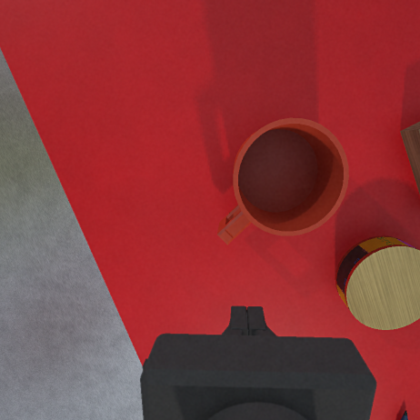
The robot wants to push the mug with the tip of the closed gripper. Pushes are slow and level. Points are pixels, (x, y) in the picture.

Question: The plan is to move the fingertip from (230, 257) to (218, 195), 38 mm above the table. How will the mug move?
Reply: It slides, and turns clockwise by about 30° (seen from above).
